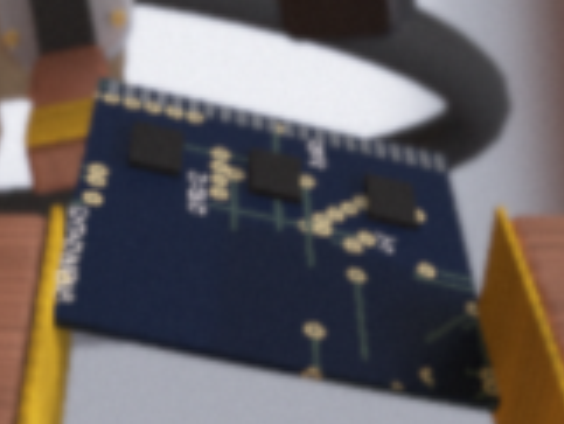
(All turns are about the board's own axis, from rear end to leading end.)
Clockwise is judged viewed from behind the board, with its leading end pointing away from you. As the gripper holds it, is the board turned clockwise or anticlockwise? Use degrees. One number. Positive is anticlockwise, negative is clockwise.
-14
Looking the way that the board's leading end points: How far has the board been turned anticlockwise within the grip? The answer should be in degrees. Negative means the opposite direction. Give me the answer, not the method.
-14
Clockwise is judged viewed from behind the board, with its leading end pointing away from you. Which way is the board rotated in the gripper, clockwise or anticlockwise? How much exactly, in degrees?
14° clockwise
